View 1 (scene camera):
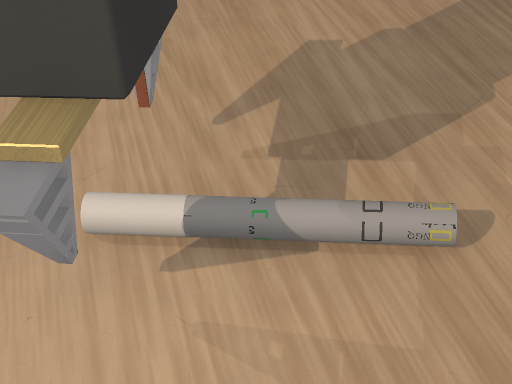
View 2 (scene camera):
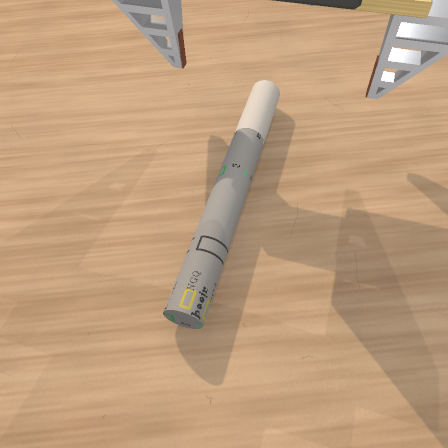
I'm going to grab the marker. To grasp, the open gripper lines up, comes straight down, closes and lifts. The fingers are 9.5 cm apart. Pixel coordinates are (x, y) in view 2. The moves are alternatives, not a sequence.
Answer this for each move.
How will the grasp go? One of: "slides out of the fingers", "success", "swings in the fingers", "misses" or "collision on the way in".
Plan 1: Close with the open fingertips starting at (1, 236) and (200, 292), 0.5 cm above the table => collision on the way in
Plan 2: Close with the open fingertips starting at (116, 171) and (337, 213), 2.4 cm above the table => misses
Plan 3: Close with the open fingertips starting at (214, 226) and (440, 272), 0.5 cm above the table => collision on the way in
